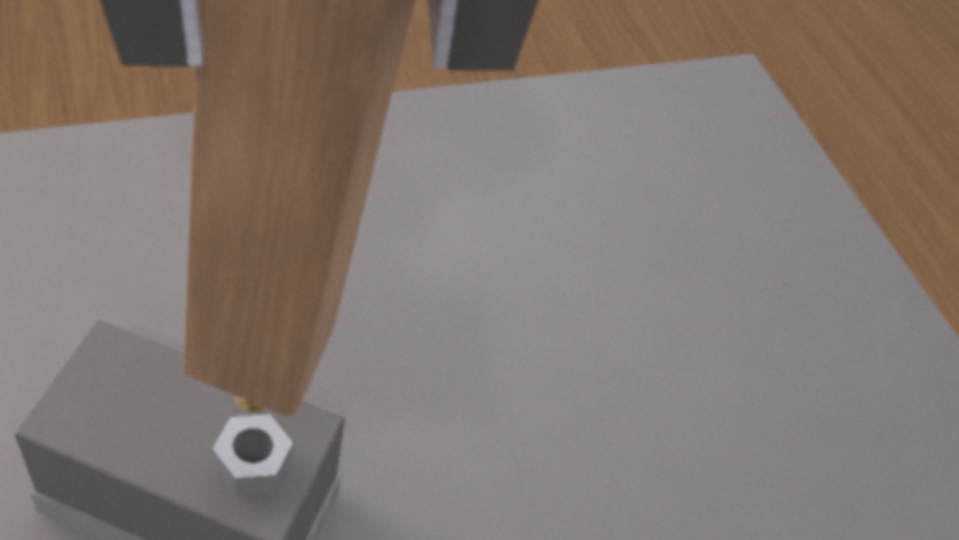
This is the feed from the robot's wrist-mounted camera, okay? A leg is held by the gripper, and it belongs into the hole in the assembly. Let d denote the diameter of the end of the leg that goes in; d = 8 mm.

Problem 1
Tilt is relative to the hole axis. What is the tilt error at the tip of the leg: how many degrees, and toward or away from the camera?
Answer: 8° away from the camera
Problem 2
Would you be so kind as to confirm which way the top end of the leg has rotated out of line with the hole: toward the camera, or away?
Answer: Toward
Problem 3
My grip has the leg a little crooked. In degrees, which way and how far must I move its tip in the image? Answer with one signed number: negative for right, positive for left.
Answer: -3°
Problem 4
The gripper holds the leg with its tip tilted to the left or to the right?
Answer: The tip is tilted to the left.
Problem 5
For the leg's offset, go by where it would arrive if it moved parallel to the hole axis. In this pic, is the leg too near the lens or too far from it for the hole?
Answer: Too near
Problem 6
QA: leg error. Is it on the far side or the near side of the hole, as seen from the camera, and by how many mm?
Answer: Near side, 2.3 mm
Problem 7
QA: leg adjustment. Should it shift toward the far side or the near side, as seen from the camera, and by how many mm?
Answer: Far side, 2.3 mm
